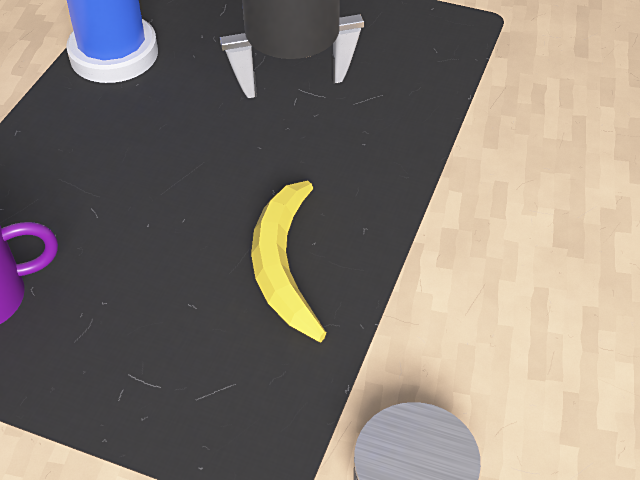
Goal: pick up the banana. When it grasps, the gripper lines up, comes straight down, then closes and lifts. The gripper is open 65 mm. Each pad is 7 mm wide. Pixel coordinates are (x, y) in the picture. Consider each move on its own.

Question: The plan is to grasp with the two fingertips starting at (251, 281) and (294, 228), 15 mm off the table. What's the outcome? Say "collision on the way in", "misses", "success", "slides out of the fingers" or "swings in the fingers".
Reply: slides out of the fingers

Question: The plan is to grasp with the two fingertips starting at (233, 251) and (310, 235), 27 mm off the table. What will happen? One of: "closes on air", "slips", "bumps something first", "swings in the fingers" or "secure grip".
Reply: closes on air
